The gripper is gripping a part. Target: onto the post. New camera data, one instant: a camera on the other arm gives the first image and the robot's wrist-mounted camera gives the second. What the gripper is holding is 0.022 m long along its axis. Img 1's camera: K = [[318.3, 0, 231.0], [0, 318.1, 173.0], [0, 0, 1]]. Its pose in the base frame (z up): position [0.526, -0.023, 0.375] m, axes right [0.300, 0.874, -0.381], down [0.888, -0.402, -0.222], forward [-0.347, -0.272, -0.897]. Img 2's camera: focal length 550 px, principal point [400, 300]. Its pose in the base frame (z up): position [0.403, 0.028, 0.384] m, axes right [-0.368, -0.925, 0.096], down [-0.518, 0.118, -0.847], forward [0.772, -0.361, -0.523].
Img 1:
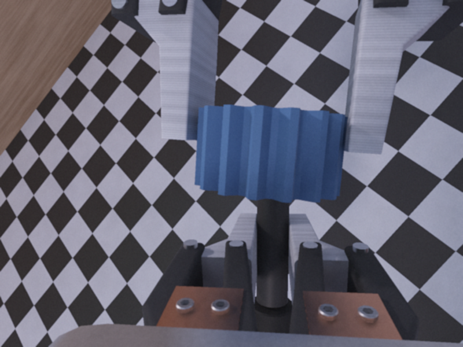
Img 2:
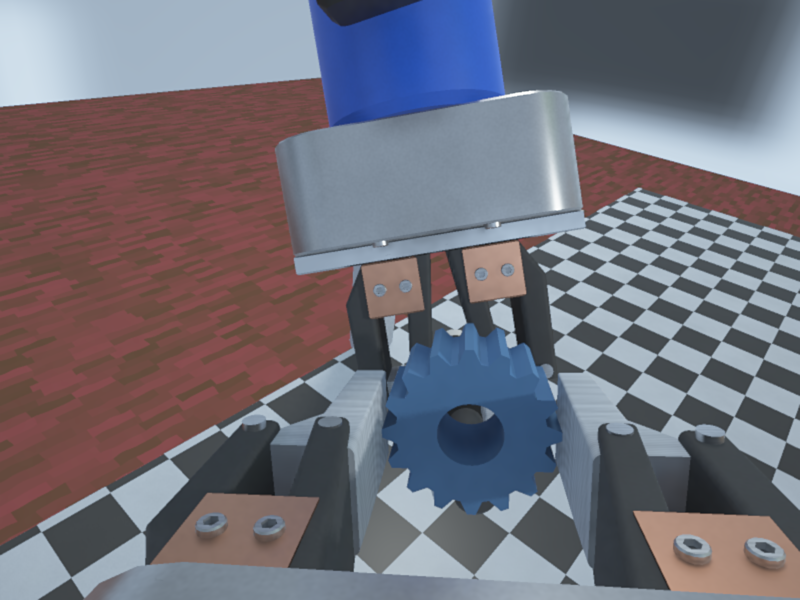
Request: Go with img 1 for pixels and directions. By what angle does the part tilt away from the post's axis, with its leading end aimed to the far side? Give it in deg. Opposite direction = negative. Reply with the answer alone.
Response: +1
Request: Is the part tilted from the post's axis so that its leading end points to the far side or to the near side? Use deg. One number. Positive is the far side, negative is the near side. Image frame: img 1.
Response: +1
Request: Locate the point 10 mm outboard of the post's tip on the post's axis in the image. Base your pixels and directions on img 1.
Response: [273, 160]
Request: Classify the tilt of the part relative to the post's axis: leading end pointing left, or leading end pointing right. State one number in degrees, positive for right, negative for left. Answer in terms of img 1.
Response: -4
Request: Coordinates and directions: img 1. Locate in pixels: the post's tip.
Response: [273, 184]
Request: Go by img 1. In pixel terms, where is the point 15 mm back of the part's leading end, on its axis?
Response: [269, 137]
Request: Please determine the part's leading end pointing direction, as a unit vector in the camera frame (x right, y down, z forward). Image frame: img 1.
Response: [-0.07, 0.99, 0.11]
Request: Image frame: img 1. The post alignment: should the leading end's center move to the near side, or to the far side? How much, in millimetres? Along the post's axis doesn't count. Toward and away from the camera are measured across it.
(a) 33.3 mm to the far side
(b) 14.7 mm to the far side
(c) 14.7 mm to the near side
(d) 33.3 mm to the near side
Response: a
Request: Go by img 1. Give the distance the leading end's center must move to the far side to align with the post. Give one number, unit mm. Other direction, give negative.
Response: +33.3
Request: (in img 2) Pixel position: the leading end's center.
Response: [470, 397]
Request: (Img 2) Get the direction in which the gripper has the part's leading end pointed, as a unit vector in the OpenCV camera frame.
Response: [0.12, -0.23, 0.97]
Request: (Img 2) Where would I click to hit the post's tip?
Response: [476, 498]
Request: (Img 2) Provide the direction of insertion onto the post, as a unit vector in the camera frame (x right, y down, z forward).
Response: [0.05, -0.23, 0.97]
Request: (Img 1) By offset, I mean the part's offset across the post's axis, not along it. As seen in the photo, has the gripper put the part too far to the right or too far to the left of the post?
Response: It has put it too far to the left.
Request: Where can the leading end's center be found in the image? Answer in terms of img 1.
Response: [265, 187]
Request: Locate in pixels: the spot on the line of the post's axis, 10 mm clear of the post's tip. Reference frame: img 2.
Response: [479, 519]
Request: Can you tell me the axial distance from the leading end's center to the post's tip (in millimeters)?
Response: 3.4
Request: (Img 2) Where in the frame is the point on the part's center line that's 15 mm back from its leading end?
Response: [470, 421]
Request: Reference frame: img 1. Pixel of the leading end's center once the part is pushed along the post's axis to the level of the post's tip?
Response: [265, 198]
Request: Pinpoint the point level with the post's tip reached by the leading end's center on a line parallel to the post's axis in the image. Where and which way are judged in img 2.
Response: [469, 392]
